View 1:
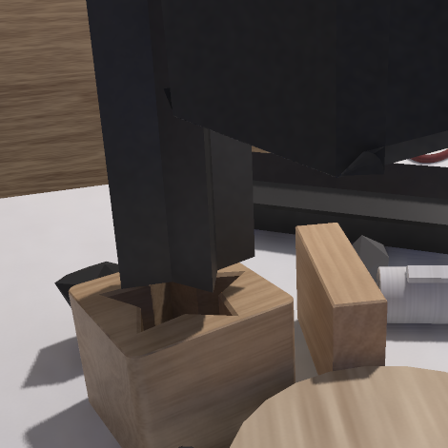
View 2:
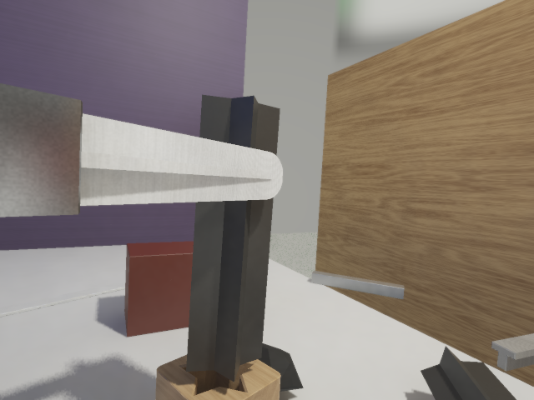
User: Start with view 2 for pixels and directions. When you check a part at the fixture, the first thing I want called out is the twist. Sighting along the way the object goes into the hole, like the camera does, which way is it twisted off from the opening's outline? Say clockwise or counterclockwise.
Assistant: clockwise
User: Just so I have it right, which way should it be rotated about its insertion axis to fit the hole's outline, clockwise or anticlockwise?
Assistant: Anticlockwise
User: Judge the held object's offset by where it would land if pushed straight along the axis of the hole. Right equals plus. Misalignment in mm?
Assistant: 1.5 mm
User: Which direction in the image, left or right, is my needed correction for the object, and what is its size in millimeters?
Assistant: Left, 1.5 mm
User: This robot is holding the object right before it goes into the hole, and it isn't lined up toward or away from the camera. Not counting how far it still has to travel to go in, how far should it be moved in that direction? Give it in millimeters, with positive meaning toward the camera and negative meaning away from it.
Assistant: -1.8 mm
